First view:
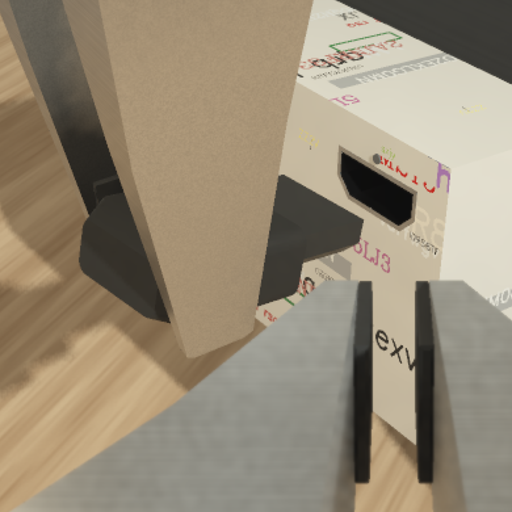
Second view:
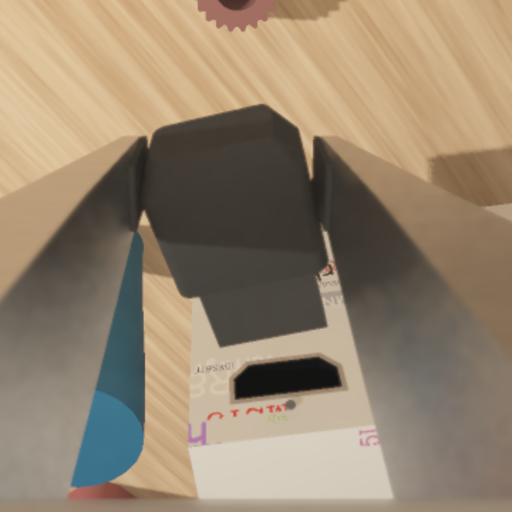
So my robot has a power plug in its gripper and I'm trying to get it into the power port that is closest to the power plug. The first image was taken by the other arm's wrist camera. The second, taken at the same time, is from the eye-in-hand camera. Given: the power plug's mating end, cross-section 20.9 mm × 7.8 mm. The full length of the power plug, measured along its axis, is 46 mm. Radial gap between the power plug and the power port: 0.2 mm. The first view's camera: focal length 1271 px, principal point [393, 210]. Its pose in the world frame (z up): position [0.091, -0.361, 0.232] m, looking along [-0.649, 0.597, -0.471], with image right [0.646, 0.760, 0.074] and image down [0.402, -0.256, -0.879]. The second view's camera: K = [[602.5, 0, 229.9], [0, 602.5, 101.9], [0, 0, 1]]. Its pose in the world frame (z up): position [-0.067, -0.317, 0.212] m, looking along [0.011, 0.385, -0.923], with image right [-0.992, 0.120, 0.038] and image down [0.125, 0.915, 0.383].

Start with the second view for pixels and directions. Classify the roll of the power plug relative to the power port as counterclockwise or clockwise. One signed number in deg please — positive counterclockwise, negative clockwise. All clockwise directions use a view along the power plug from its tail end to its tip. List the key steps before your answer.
Across its tip, its midline runs from [219, 331] to [324, 311]
Matched to the power port, that would run from [219, 332] to [324, 309]
So it's rolled about 2° clockwise
Answer: -2
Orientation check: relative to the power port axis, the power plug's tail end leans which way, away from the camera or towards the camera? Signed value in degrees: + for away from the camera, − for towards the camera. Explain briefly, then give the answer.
If it were straight, the power plug would be seen about 47° from end-on
It's seen about 39° from end-on
Its tail end leans 47 - 39 = 8° towards the camera, so its tip points away from the camera
Answer: -8
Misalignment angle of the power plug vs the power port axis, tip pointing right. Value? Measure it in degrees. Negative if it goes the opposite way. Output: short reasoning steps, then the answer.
Tip at [271, 321]
30 mm back along its center line: [234, 206]
If it were straight, that would be at [255, 187]
The difference has a component of 22.2 px left
At about 5.84 px/mm, that's 22.2 / 5.84 = 3.8 mm
Its tail end leans asin(3.8 / 30) = 7° that way, so its tip points right
Answer: +7
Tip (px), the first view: [320, 215]
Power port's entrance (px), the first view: [375, 191]
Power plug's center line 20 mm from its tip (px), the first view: [239, 236]
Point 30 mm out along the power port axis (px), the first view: [244, 233]
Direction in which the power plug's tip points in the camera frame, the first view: [0.65, -0.18, 0.74]
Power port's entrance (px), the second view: [286, 376]
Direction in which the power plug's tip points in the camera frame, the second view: [0.24, 0.83, 0.51]
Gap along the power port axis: 14.4 mm
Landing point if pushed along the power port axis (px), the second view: [278, 376]
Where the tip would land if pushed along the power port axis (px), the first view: [380, 195]
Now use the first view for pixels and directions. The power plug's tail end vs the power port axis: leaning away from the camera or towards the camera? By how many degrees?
11° towards
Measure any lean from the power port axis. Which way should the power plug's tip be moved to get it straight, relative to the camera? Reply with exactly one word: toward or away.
toward
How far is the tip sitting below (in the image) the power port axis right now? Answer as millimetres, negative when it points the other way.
+1.1
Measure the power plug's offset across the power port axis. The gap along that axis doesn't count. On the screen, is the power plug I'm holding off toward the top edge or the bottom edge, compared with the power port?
bottom
